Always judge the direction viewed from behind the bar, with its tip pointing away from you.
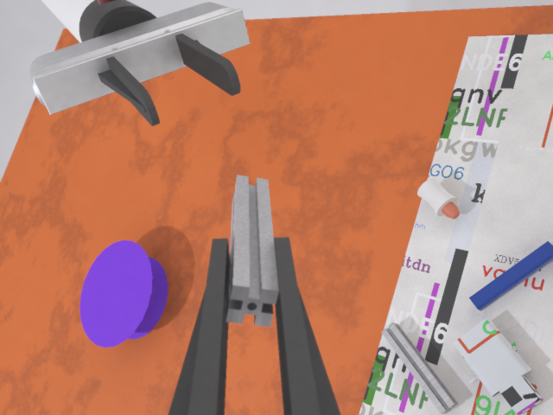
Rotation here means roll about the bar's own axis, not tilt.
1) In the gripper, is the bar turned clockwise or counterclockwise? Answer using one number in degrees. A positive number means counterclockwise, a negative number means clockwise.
-10
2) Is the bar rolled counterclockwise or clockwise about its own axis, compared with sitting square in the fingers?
Clockwise
